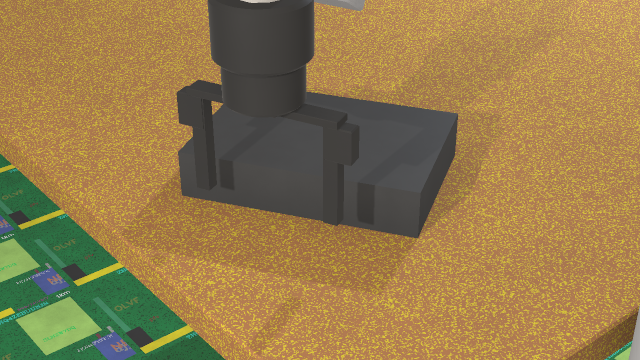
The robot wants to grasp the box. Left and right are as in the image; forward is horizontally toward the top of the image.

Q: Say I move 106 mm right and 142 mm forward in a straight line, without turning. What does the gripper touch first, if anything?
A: The box
